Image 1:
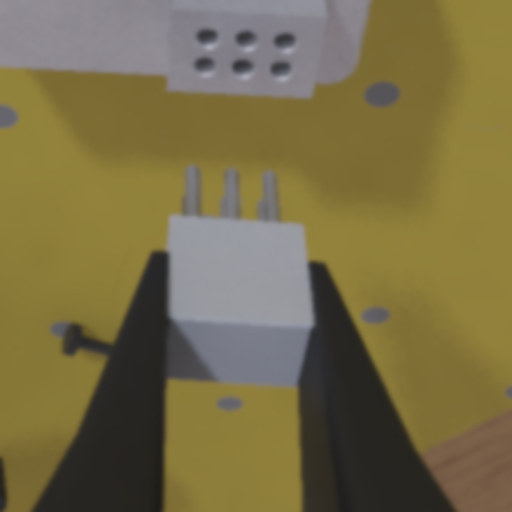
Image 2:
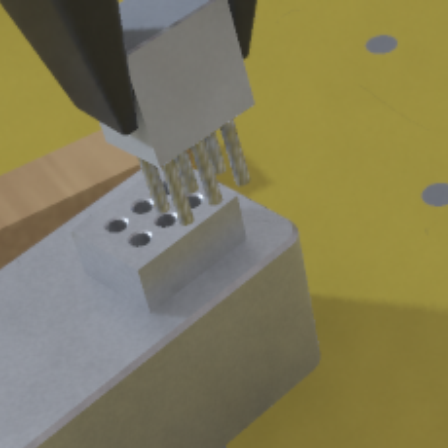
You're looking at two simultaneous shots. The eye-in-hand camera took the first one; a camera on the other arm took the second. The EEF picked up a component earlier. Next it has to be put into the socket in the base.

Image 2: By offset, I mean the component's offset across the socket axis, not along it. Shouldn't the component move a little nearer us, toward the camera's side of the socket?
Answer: No

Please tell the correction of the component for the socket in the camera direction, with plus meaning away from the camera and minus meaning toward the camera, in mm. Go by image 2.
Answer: +12 mm

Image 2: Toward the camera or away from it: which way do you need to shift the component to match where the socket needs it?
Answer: Away

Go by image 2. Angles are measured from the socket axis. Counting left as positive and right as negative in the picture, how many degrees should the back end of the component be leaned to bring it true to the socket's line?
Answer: -3°

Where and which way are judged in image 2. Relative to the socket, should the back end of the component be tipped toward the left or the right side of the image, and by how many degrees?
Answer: Toward the right side, 3 degrees

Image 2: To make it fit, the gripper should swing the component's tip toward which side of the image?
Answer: Left

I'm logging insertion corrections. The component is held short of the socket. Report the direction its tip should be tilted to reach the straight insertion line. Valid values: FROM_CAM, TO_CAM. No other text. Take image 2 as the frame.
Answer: FROM_CAM

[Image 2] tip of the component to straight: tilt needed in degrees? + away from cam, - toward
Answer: +5°

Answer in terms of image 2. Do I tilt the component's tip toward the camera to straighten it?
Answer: No.

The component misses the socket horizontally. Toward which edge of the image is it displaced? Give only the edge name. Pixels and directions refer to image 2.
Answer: right

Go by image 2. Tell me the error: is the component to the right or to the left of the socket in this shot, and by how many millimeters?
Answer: To the right, 7 millimeters

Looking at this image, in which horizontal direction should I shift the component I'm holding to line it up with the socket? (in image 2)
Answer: To the left.
